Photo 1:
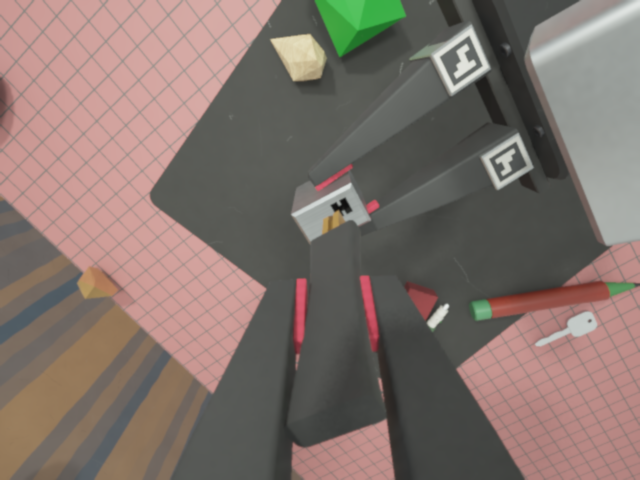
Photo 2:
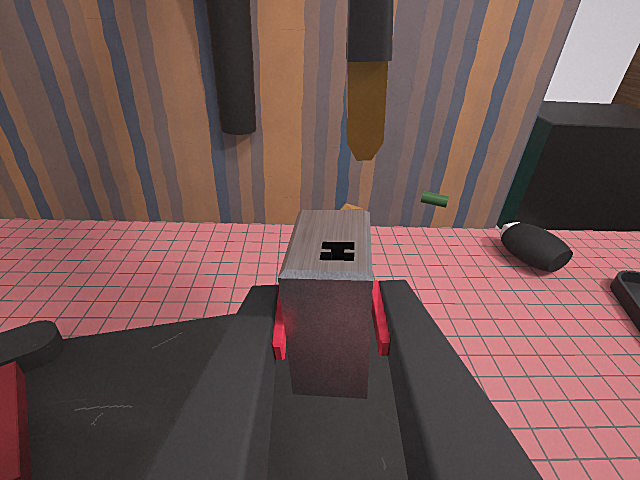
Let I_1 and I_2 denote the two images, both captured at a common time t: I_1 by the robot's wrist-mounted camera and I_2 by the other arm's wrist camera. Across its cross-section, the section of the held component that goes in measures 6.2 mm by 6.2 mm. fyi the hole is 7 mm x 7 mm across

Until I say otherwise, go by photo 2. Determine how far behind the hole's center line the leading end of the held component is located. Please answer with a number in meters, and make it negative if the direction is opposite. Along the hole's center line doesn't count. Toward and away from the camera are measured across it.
0.0010
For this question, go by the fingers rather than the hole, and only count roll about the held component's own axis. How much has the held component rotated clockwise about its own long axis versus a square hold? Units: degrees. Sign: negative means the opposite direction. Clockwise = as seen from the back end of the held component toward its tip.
-29
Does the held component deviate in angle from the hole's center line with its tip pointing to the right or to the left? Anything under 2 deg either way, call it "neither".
neither
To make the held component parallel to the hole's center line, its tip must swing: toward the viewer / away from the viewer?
Away
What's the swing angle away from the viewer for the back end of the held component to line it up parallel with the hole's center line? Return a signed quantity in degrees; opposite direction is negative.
-3
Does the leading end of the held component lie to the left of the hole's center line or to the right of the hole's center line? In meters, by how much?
Right, 0.0050 m
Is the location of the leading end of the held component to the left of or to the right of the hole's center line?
Right
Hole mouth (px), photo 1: (341, 208)
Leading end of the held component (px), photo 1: (335, 217)
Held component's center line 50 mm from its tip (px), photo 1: (334, 303)
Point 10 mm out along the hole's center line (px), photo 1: (343, 217)
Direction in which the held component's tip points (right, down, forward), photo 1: [0.04, -0.45, 0.89]
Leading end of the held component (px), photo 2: (363, 158)
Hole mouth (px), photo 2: (337, 250)
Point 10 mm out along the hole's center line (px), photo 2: (336, 208)
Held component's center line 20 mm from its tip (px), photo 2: (367, 31)
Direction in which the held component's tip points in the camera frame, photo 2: [0.03, 0.87, 0.49]
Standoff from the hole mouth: 0.0197 m
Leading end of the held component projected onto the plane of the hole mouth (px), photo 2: (361, 248)
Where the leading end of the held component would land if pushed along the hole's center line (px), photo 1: (333, 199)
